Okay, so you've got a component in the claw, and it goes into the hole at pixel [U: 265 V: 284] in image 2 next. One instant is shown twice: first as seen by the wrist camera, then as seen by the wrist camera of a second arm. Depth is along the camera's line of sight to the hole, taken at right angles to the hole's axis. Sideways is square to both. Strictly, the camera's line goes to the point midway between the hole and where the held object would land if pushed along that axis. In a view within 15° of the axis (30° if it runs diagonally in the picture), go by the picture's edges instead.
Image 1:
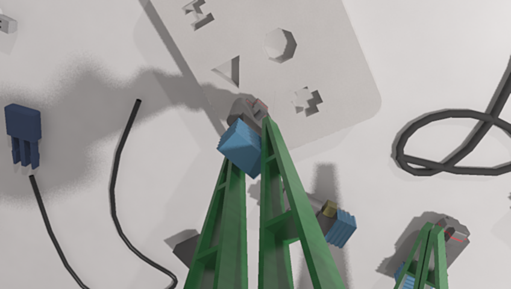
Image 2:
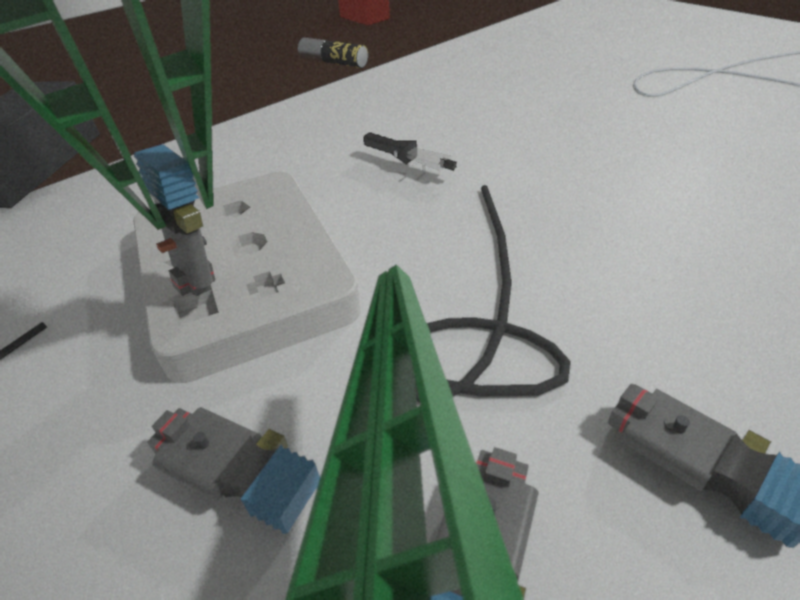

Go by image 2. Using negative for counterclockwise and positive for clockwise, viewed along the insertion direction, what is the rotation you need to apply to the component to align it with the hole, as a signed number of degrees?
+20°

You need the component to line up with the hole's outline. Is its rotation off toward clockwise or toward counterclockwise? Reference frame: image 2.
It's off toward counterclockwise.

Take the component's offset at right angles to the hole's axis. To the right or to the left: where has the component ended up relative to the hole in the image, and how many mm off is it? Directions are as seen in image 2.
To the left, 28.2 mm

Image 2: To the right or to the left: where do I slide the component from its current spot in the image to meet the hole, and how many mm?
To the right, 28.2 mm

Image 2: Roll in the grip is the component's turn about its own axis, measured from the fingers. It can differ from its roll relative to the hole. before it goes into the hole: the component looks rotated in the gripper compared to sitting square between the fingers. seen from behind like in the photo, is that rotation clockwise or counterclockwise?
counterclockwise

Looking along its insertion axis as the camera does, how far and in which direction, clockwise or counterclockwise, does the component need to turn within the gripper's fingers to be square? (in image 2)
It needs to turn 11° clockwise in the fingers.

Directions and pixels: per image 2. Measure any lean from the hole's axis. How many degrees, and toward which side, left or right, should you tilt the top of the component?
7 degrees, left

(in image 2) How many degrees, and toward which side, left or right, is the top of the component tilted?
7 degrees, right
